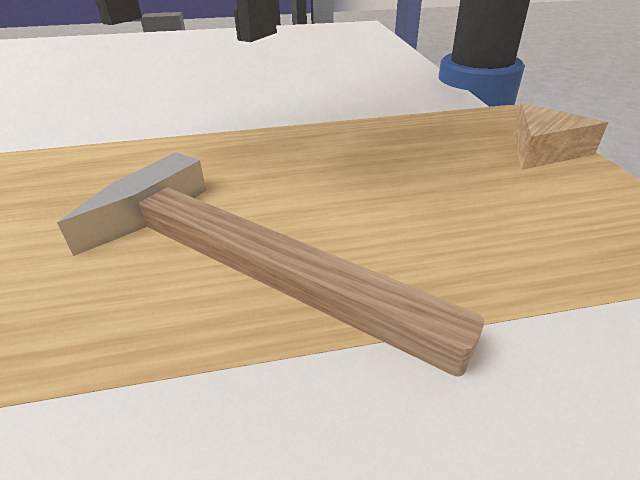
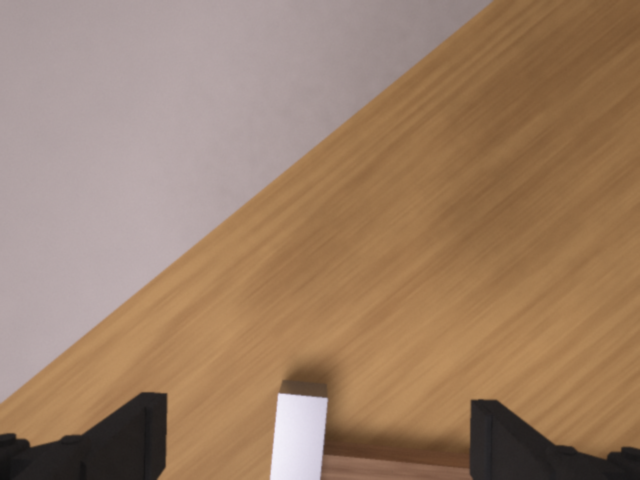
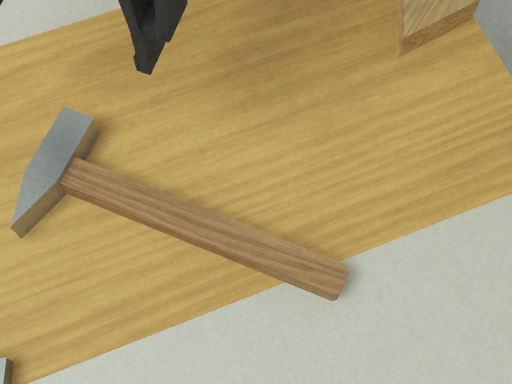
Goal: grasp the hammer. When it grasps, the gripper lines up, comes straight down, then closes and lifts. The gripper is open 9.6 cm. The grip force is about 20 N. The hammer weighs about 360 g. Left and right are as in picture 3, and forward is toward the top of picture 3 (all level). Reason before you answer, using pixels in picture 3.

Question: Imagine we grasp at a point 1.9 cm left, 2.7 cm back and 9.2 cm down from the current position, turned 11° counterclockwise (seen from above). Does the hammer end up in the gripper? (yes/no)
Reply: Open fingertips: [3, 136] and [136, 153]
Their height above the table: 0.9 cm
Way in: clear.
The fingers overlap it by 1.5 cm from their tips.
Width at the pads: 3.0 cm
Once gripped, the pads press on it head-on.
Weight: about 360 g
Center of mass: [74, 171], 2.3 cm horizontally from the middle of where it's gripped
The pads can hold that.
Answer: yes
